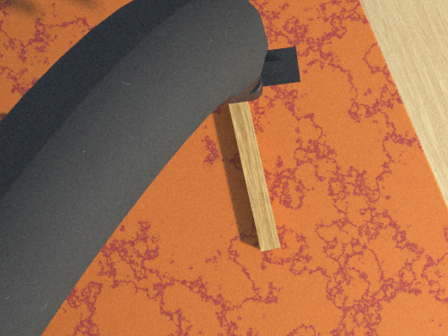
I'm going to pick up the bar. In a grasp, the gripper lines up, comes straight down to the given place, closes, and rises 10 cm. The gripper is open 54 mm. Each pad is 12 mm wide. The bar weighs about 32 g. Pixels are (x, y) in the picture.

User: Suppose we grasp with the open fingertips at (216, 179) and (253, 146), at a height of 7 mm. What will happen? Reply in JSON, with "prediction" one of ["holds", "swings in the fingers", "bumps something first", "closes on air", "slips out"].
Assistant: {"prediction": "bumps something first"}
